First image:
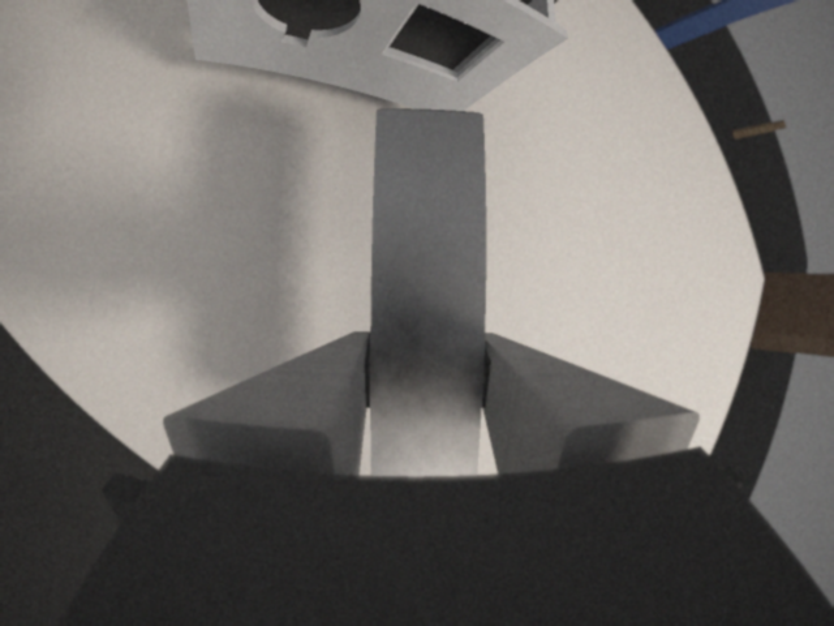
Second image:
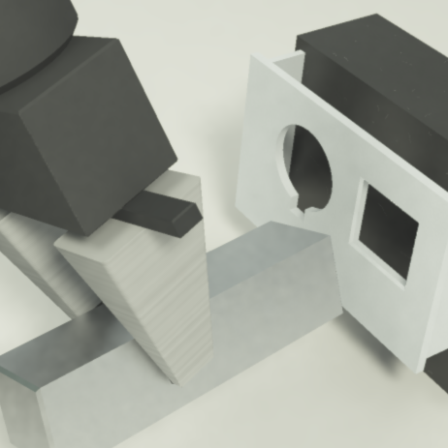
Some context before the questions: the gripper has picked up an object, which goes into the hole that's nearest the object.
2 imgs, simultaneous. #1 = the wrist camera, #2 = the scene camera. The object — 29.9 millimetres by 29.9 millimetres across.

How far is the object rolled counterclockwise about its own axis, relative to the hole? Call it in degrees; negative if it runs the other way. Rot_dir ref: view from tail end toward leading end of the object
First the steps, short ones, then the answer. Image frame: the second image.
Across its leading end, its midline runs from [302, 229] to [314, 299]
Matched to the hole, that would run from [313, 234] to [304, 293]
So it's rolled about 22° counterclockwise
So: 22
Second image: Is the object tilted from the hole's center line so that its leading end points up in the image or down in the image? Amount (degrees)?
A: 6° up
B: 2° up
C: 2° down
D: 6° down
A
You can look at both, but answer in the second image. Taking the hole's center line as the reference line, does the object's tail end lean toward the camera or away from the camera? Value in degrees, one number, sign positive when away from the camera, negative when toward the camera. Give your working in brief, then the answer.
If it were straight, the object would be seen about 58° from end-on
It's seen about 53° from end-on
Its tail end leans 58 - 53 = 5° toward the camera, so its leading end points away from the camera
So: -5
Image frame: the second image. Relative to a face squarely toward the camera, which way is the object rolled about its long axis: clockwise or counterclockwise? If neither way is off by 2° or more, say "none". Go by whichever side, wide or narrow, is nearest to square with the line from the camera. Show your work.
Across its leading end, its midline runs from [302, 229] to [314, 299]
Square to the camera, that would run from [289, 231] to [327, 298]
So it's rolled about 30° clockwise
So: Clockwise
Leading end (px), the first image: [427, 128]
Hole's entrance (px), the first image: [440, 46]
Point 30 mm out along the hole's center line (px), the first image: [430, 115]
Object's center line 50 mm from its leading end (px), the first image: [425, 286]
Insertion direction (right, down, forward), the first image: [0.14, -0.99, 0.00]
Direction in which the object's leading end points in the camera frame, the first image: [0.02, -1.00, -0.05]
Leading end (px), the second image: [308, 264]
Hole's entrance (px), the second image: [382, 233]
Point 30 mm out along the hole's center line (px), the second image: [318, 258]
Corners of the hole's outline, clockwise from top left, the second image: [361, 180], [417, 223], [403, 288], [350, 242]
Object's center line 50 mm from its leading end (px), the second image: [203, 321]
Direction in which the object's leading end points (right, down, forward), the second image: [0.79, -0.33, 0.52]
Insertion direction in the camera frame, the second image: [0.86, -0.26, 0.44]
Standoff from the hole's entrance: 34.5 mm
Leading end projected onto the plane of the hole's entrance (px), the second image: [382, 236]
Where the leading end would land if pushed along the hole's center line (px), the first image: [438, 48]
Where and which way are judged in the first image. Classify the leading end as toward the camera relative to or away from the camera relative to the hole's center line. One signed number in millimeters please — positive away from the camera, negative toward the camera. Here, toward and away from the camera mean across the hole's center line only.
1.0
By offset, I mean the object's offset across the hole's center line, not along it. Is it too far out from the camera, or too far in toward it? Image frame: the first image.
Too far out from the camera, 1.0 mm.
